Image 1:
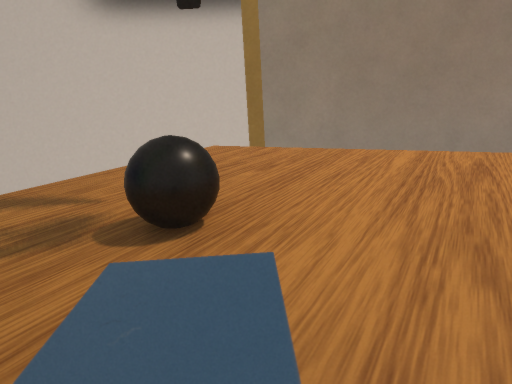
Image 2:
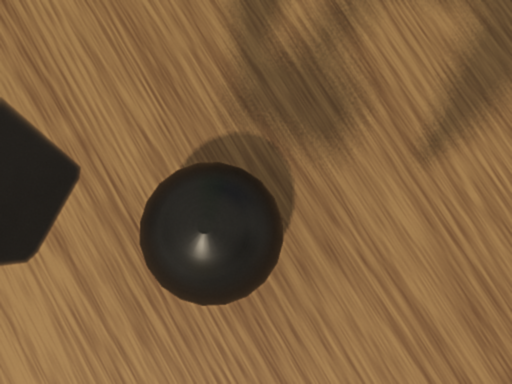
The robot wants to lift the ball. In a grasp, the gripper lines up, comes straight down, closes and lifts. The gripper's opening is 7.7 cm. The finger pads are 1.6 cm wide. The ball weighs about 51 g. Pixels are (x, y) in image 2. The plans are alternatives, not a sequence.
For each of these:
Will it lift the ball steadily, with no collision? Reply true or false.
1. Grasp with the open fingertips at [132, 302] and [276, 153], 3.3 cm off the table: true
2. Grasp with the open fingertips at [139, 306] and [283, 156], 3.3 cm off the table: true
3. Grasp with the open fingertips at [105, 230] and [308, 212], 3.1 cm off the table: true
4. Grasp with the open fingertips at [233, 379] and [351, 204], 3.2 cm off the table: false
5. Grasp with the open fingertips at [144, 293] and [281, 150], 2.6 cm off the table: true
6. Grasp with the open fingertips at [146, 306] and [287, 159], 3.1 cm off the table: true
